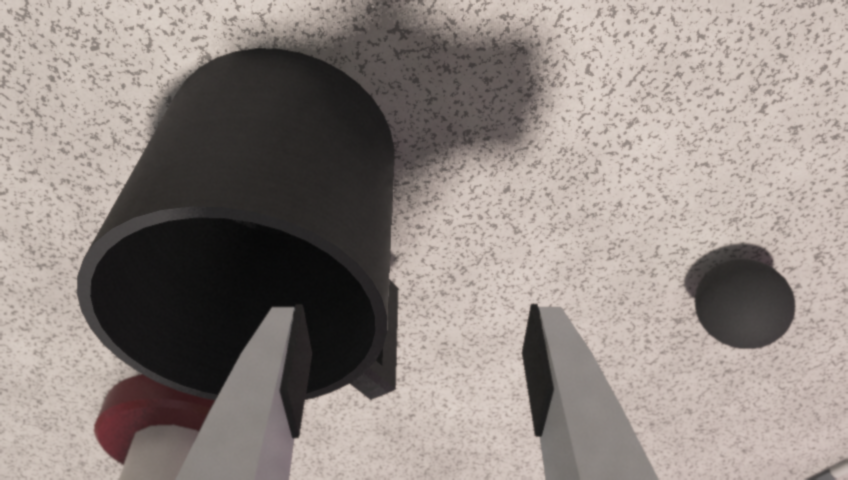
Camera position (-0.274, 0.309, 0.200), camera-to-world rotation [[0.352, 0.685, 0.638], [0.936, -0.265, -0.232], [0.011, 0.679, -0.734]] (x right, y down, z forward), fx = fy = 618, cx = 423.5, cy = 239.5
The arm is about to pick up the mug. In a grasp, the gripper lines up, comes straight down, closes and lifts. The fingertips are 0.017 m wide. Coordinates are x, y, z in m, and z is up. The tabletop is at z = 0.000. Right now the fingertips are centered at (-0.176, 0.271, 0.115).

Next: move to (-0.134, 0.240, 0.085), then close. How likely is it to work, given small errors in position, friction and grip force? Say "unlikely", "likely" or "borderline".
borderline
